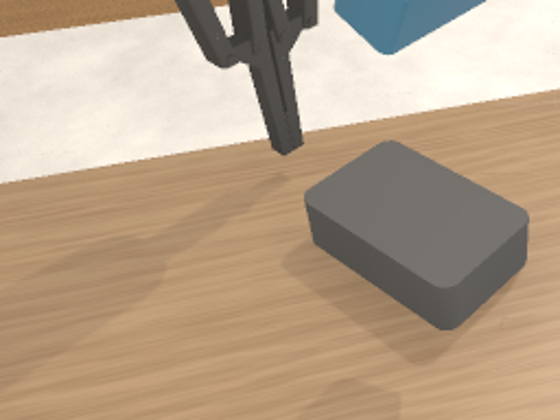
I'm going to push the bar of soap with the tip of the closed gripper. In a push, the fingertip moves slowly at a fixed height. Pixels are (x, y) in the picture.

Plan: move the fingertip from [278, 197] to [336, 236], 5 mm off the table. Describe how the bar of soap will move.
It slides, and turns counterclockwise by about 5° (seen from above).
